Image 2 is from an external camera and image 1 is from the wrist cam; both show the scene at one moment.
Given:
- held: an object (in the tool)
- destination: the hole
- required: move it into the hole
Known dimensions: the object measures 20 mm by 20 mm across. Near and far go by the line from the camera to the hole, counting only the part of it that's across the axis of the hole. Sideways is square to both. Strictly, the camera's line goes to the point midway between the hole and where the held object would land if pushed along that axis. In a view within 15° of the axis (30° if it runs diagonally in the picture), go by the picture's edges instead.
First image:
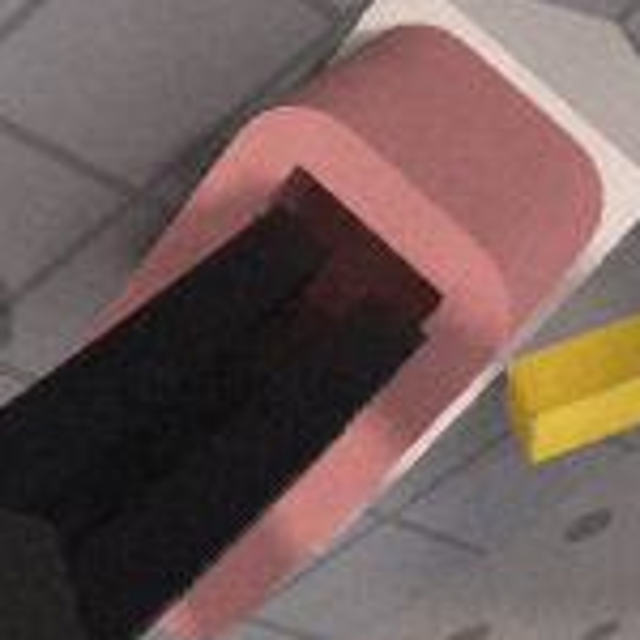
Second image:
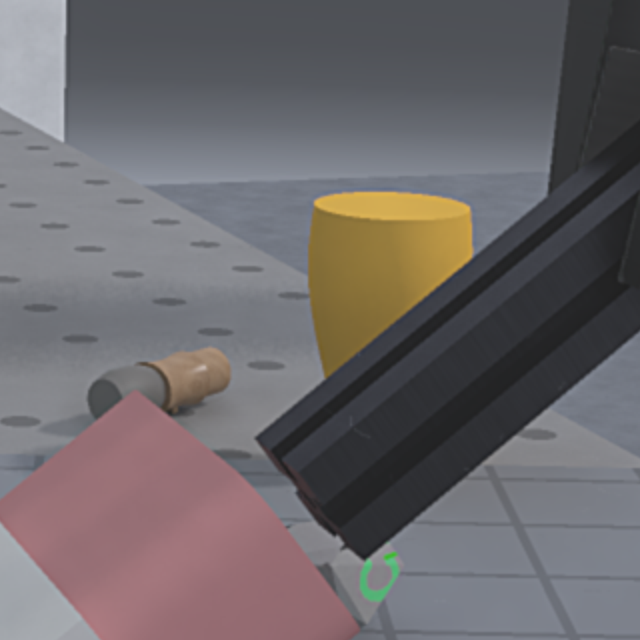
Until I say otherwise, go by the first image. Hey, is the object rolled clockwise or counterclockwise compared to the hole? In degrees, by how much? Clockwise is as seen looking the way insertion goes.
1 deg counterclockwise
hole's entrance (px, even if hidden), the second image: (278, 536)
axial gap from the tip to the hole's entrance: 8 mm
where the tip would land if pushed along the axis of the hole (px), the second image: (272, 528)
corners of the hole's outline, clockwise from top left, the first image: (297, 162), (446, 297), (335, 420), (197, 291)
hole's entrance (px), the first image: (317, 294)
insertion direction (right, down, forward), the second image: [-0.77, 0.63, -0.10]
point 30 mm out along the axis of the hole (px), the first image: (178, 415)
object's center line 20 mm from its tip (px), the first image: (206, 417)
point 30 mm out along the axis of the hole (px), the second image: (418, 420)

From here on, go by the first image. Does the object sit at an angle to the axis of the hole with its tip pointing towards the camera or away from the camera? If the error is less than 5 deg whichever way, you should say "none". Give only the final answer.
none

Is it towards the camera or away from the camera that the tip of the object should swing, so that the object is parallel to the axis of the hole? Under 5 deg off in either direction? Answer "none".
none
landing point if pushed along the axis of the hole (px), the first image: (331, 305)

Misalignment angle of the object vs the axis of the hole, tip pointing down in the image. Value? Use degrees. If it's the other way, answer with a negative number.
0
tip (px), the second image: (308, 499)

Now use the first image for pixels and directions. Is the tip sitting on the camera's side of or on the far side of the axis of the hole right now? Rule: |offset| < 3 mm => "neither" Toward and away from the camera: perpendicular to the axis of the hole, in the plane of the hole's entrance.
neither
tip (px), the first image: (300, 334)

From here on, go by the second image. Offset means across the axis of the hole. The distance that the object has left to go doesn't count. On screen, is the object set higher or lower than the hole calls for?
higher

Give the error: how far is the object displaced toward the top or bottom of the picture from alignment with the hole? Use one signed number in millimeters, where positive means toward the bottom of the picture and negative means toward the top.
-2 mm

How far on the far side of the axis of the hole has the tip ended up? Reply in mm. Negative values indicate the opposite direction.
-1

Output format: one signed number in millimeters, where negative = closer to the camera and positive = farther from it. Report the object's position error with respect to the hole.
-1
